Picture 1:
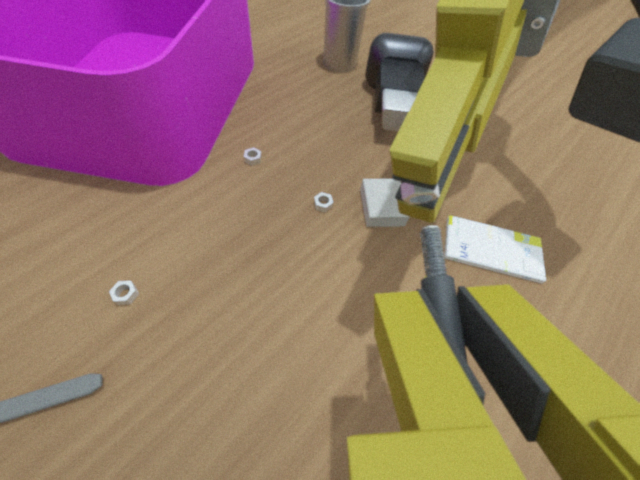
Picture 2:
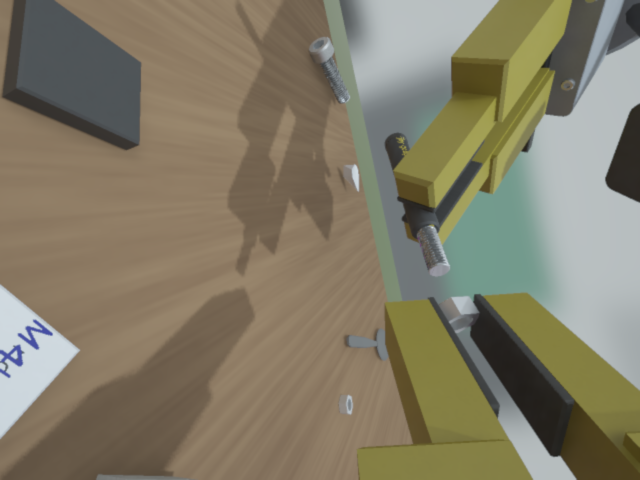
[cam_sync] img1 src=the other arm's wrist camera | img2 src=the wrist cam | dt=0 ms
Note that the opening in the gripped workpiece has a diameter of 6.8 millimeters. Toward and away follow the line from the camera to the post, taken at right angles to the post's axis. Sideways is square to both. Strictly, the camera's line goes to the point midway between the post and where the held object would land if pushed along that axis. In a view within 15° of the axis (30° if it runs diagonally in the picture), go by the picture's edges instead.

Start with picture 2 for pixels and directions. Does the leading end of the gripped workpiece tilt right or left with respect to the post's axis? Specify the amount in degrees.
10.0 deg left
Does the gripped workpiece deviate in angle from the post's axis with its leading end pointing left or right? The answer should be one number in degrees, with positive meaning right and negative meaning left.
-10.0
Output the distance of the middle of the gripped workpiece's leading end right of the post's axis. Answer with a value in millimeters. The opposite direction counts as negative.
0
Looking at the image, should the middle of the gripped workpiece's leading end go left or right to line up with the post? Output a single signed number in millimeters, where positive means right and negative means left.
0
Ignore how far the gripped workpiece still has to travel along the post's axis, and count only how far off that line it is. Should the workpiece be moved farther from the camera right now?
No
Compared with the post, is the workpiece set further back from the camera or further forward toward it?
Further back
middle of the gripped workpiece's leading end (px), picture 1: [420, 198]
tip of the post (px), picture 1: [429, 229]
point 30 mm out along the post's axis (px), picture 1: [417, 146]
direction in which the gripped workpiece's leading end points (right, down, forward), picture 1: [0.05, 0.97, -0.23]
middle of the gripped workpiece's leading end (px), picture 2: [449, 306]
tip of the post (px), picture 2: [439, 270]
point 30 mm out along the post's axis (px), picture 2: [477, 382]
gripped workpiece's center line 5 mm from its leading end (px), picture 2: [459, 323]
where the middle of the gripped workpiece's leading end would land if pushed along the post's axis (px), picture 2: [438, 273]
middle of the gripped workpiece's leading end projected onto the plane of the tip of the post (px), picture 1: [425, 230]
